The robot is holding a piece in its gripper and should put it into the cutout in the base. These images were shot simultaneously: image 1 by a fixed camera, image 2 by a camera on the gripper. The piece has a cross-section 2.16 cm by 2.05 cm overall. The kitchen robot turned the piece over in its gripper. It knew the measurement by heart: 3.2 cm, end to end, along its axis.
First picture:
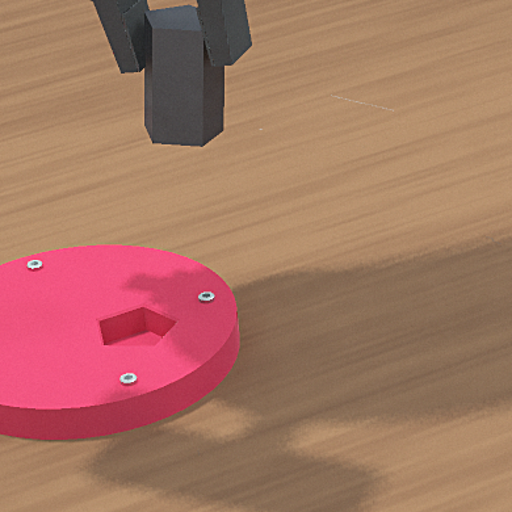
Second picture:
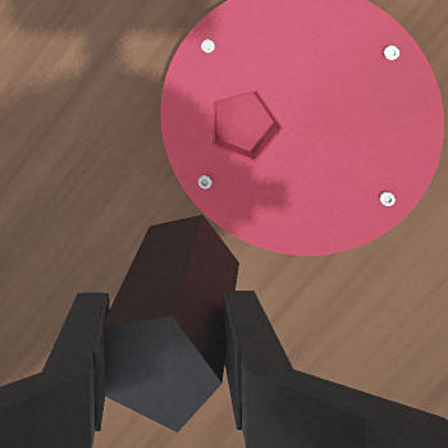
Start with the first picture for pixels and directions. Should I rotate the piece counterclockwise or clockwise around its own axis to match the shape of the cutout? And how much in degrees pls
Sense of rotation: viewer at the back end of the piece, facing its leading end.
Clockwise, 2°
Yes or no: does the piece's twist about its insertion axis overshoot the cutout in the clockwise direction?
No
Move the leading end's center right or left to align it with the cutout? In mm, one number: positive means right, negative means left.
-19.1
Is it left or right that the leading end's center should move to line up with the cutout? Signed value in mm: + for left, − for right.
19.1
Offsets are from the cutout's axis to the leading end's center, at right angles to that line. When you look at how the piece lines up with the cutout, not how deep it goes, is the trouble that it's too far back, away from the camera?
Yes
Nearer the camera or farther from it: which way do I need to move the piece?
Nearer the camera.
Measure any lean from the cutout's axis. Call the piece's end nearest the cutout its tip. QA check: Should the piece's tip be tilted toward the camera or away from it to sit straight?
The tip should be tilted 4° away from the camera.
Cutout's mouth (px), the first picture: (135, 326)
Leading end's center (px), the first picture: (182, 132)
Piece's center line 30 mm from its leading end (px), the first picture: (182, 24)
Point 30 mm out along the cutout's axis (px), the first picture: (122, 231)
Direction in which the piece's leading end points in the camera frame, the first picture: [-0.05, 0.87, 0.50]
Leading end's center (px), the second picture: (189, 257)
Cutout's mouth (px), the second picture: (244, 125)
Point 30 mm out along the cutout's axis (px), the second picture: (241, 151)
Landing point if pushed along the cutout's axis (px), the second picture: (209, 179)
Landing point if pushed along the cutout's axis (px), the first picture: (201, 299)
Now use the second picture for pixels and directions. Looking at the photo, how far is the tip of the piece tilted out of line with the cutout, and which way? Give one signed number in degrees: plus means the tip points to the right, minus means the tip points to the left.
2°
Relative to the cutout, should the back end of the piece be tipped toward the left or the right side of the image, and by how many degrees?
Toward the right side, 2 degrees
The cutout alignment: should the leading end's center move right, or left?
Right
